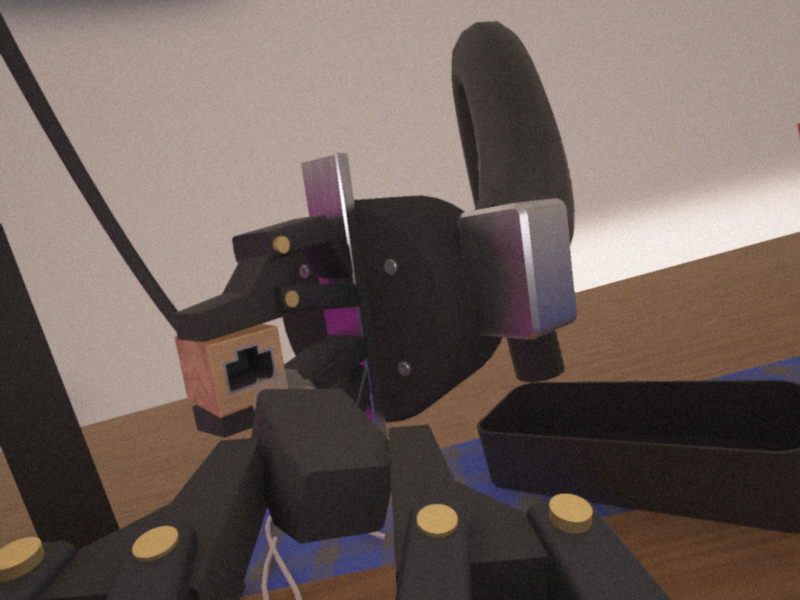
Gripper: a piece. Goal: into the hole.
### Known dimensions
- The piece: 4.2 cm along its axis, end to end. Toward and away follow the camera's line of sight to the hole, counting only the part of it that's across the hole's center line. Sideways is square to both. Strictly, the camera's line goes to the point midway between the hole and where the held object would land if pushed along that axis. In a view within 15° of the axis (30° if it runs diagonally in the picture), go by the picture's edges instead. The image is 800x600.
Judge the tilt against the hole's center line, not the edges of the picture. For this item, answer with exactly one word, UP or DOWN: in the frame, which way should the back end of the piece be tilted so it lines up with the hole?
UP
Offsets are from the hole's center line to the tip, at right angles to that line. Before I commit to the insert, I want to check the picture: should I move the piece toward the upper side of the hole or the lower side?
Move it toward the upper side in the picture.
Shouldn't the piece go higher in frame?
Yes
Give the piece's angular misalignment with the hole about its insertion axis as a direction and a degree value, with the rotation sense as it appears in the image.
clockwise 15 deg
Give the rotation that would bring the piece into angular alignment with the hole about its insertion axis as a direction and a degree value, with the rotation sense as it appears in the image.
anticlockwise 15 deg
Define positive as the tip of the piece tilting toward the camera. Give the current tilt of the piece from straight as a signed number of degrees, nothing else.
-11
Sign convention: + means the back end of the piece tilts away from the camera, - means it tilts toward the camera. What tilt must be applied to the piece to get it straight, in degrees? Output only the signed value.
+11
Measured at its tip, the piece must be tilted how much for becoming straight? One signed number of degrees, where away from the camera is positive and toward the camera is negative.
-11°
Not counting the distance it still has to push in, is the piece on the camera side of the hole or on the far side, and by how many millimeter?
On the far side, 1 mm.
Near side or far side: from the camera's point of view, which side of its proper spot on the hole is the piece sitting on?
Far side
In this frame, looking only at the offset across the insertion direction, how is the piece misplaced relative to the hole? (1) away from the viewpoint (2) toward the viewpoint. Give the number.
1
